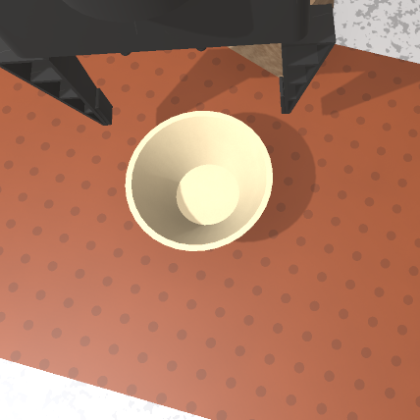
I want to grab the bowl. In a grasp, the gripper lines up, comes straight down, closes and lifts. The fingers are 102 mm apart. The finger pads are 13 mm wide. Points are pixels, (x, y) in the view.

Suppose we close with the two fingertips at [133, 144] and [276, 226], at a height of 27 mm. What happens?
It's held firmly, and lifts cleanly.
